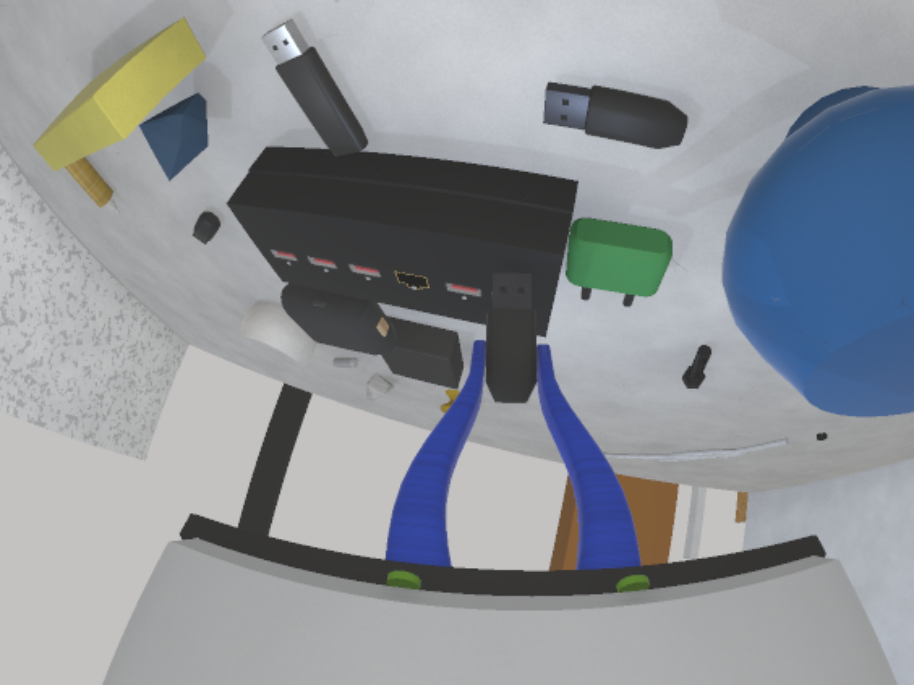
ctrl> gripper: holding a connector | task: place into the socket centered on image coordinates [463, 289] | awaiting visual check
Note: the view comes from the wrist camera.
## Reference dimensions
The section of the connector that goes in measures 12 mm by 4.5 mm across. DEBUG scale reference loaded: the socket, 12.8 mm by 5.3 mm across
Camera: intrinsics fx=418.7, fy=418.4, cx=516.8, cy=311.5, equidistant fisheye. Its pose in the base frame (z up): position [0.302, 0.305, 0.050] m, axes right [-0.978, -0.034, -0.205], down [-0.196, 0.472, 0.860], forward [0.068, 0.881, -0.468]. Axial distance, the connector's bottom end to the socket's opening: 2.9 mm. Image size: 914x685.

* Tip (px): (511, 274)
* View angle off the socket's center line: 61 degrees
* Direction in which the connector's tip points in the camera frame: [0.00, -0.97, 0.25]
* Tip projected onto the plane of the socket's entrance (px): (513, 267)
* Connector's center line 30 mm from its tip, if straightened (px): (489, 362)
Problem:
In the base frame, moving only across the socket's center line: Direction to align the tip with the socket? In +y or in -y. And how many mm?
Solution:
+y, 20 mm
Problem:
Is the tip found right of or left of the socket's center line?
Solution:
Right
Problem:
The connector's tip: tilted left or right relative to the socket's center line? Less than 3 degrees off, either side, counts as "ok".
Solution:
Left
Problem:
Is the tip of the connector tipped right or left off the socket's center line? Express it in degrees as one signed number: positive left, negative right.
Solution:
14
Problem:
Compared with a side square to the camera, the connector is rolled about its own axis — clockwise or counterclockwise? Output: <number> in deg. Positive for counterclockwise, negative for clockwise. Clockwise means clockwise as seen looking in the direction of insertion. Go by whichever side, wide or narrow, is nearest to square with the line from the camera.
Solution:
-3
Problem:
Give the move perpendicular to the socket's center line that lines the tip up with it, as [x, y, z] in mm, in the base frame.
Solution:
[18.1, 20.4, 0.0]
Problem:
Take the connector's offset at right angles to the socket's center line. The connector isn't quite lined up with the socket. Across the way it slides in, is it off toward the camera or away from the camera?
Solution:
toward
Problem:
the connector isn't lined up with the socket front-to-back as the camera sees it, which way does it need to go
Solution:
back, away from the camera
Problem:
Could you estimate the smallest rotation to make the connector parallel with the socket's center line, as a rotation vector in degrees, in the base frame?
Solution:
[14, 12, 0]
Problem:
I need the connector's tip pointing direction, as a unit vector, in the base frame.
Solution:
[0.20, -0.24, -0.95]
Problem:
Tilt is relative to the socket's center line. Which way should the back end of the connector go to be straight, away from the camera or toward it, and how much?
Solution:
Toward the camera, 12 degrees.
